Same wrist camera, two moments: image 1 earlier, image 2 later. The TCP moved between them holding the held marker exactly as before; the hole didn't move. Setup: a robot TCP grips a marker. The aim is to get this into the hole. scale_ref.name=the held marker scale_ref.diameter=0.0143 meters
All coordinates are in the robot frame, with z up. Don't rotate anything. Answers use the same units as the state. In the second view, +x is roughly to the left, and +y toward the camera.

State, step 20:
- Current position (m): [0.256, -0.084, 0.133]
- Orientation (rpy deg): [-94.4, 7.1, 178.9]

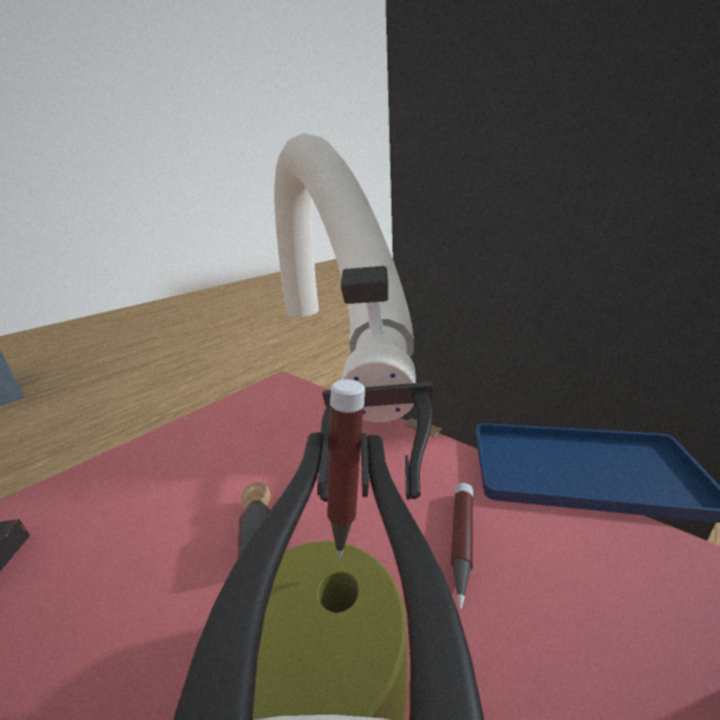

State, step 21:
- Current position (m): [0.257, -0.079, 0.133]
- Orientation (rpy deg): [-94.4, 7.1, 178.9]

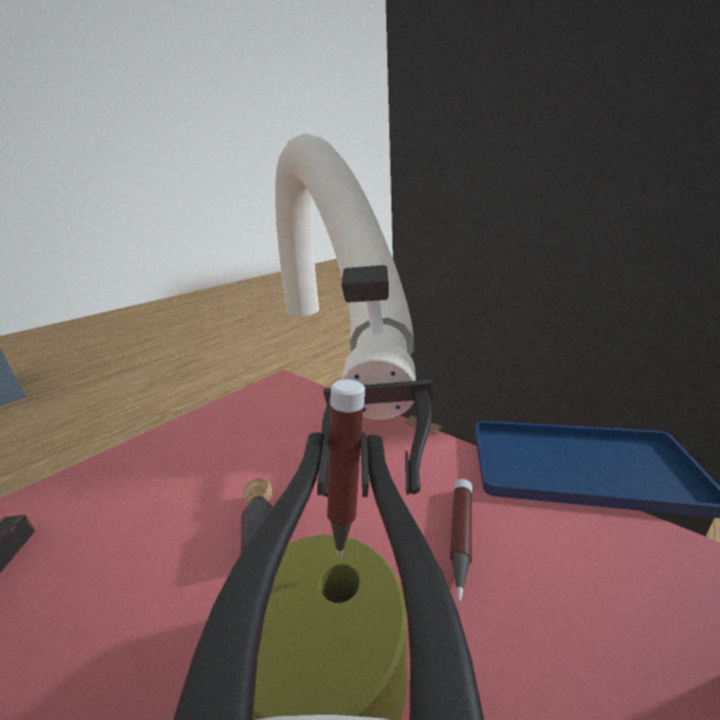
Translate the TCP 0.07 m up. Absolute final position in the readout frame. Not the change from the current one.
[0.257, -0.079, 0.203]
